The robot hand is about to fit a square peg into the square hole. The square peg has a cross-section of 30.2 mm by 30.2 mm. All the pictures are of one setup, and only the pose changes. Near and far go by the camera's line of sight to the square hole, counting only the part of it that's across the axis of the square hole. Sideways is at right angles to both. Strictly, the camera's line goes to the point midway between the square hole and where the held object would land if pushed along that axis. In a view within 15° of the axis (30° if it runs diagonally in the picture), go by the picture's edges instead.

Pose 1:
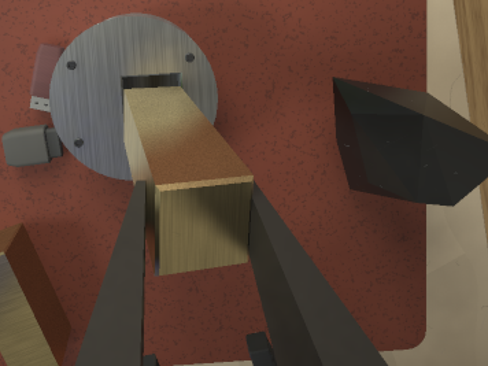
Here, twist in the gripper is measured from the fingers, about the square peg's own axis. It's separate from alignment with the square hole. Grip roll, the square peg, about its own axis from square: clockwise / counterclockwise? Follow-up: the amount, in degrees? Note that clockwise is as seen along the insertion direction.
0 degrees
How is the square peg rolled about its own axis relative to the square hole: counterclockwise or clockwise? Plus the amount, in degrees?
Clockwise, 4 degrees

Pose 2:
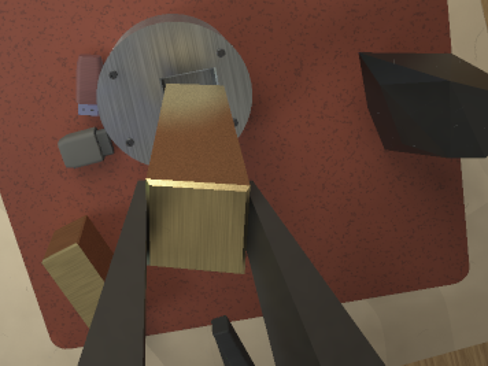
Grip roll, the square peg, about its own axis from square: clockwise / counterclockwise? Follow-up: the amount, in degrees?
0 degrees
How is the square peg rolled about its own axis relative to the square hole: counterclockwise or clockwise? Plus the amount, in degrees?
Clockwise, 12 degrees

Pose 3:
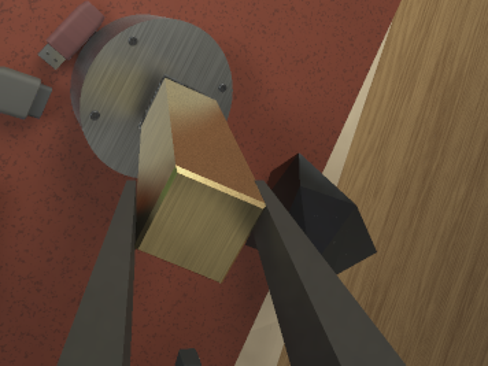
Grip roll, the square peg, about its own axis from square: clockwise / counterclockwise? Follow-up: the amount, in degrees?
Clockwise, 25 degrees
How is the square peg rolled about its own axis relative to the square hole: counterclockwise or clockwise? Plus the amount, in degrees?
Counterclockwise, 5 degrees

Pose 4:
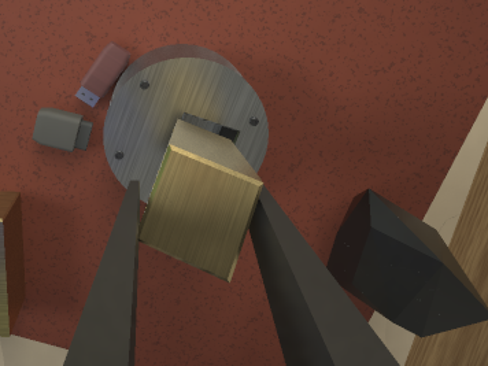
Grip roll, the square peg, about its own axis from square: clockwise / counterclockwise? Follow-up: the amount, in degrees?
Clockwise, 21 degrees
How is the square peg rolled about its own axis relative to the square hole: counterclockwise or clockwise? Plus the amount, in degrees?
Clockwise, 1 degree

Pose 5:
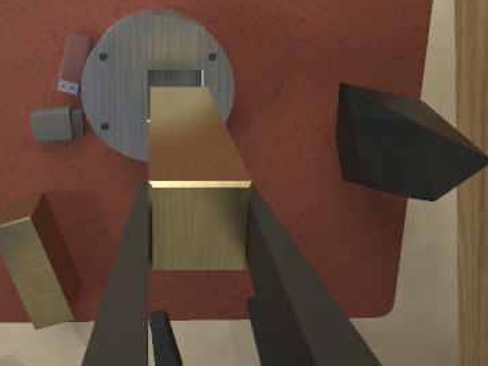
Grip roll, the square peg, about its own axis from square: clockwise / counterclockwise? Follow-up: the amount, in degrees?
0 degrees
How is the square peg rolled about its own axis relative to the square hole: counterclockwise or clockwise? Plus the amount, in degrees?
0 degrees

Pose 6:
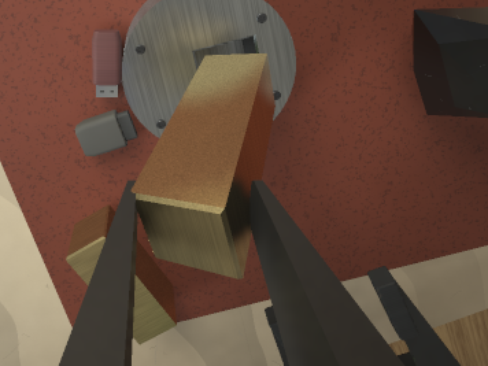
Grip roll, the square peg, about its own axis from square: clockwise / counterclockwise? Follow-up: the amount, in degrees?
Counterclockwise, 16 degrees
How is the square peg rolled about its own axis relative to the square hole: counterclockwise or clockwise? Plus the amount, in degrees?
Clockwise, 1 degree

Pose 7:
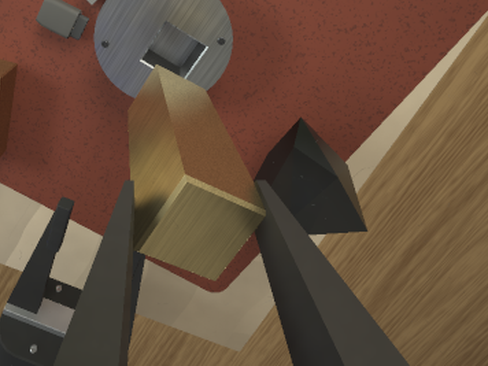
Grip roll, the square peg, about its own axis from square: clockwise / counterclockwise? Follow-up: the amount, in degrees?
Clockwise, 30 degrees
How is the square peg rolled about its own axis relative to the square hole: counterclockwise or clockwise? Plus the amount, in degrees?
Counterclockwise, 1 degree

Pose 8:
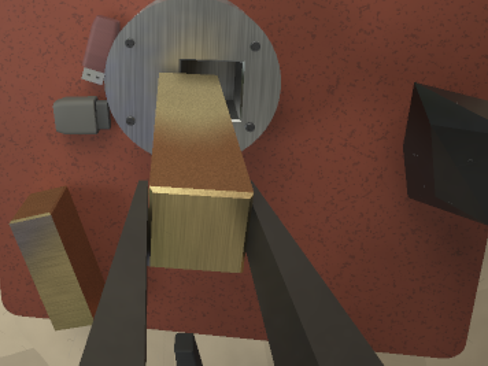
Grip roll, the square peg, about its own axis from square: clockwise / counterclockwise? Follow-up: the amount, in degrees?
Clockwise, 2 degrees
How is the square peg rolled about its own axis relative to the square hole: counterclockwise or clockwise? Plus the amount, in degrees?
Clockwise, 2 degrees
